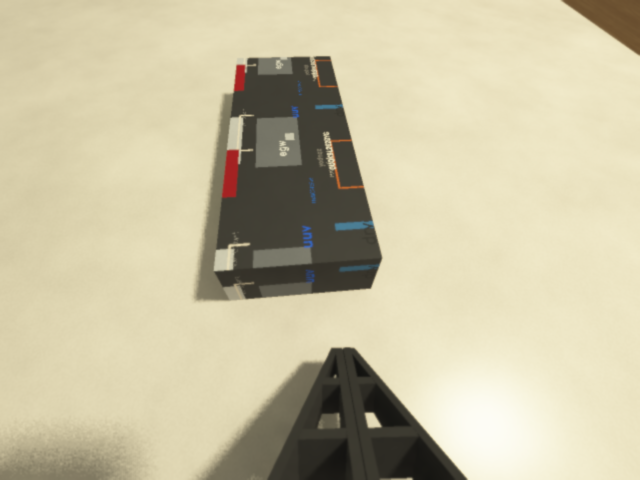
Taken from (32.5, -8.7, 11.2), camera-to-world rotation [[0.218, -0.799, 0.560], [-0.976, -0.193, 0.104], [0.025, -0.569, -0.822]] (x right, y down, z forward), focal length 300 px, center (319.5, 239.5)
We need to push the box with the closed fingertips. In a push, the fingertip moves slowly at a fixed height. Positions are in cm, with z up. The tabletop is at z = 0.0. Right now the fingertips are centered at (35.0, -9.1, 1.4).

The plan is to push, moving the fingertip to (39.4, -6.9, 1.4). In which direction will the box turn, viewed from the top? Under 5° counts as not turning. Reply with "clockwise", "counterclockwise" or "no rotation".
no rotation
